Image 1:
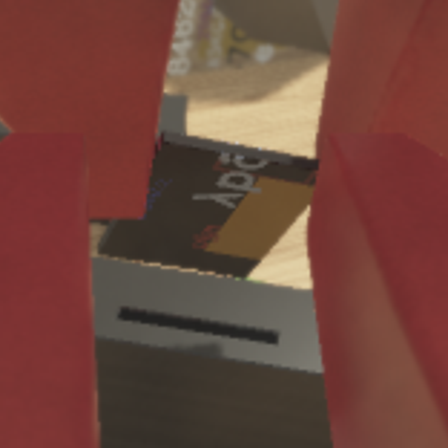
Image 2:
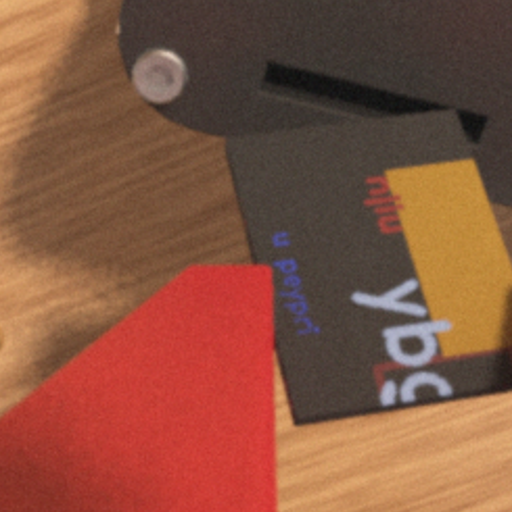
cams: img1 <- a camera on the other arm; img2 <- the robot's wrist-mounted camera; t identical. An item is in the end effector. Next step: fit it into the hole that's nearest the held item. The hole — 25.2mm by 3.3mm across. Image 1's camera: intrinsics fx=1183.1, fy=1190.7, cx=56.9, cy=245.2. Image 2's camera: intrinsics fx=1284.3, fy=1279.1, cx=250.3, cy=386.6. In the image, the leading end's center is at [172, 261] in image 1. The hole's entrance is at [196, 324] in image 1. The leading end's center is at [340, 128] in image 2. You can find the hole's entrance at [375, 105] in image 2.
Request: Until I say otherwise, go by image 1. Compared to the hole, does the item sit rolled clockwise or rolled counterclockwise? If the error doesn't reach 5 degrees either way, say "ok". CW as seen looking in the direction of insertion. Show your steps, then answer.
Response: Across its leading end, its midline runs from [97, 249] to [245, 273]
Matched to the hole, that would run from [100, 232] to [243, 290]
So it's rolled about 15° counterclockwise
Final answer: counterclockwise

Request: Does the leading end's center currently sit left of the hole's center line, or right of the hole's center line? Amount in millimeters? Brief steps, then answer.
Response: Leading end at [172, 261], hole at [196, 324]
Gap along the axis ≈ 10.8 mm
Pushed straight in, it lands at [166, 320]
Its miss has a component of 30.7 px left
Scale that way ≈ 6.35 px/mm
Offset = 30.7 / 6.35 = 4.8 mm
Final answer: 4.8 mm left

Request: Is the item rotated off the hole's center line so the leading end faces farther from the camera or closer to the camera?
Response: farther

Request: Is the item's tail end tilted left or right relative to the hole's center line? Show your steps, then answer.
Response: Leading end at [172, 261]
30 mm back along its center line: [245, 159]
If it were straight, that would be at [191, 78]
The difference has a component of 61.7 px right
At about 7.35 px/mm, that's 61.7 / 7.35 = 8.4 mm
Its tail end leans asin(8.4 / 30) = 16° that way, so its leading end points left
Final answer: right
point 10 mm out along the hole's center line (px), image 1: [203, 270]
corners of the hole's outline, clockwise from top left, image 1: [120, 306], [277, 332], [276, 343], [116, 317]
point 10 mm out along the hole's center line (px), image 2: [384, 136]
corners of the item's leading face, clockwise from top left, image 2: [225, 136], [454, 107], [450, 120], [224, 149]
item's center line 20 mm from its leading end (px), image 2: [390, 292]
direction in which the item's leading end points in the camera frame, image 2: [-0.21, -0.87, 0.45]
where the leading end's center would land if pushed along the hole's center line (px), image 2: [332, 95]

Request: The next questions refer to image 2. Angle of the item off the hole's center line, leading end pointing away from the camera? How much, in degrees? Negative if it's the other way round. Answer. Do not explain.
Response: -33

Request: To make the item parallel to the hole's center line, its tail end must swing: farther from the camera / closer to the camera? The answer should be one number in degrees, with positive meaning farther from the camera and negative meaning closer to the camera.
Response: -33
